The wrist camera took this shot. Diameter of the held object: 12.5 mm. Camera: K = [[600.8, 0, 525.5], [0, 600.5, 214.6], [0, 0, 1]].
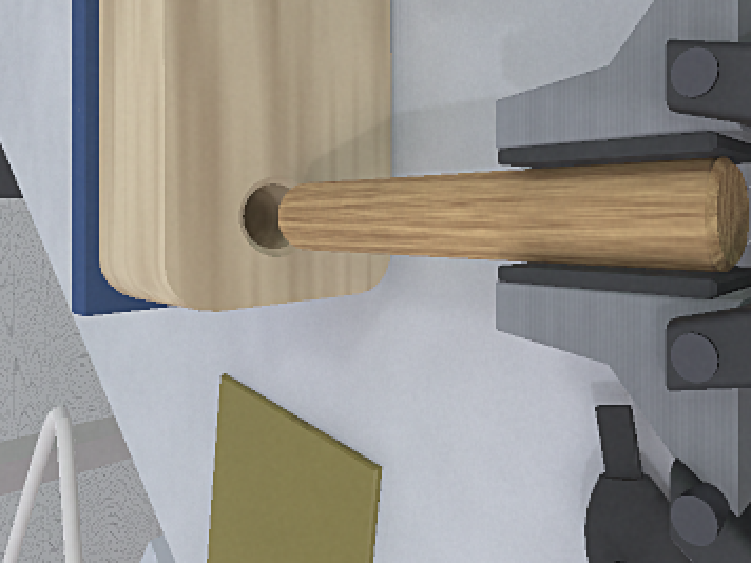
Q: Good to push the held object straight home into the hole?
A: Yes. It's lined up and straight, so guide it straight in.
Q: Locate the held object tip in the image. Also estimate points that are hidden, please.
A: (306, 216)
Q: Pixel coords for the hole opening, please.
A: (279, 216)
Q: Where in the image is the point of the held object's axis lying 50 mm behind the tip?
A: (520, 215)
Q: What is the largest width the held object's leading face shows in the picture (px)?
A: 57 px
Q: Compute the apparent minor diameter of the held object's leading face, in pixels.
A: 51 px
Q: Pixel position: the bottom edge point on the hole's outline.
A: (279, 249)
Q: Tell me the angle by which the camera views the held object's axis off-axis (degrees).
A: 32.9°
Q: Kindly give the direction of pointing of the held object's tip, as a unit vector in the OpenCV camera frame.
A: [-0.80, 0.00, 0.60]
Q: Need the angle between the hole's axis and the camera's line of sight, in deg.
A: 30.9°
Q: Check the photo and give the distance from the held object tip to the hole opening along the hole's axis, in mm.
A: 9 mm
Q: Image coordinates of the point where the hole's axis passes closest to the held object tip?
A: (305, 216)
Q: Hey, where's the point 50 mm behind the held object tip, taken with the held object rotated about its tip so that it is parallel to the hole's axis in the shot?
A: (521, 216)
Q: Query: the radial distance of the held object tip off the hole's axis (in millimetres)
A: 0 mm
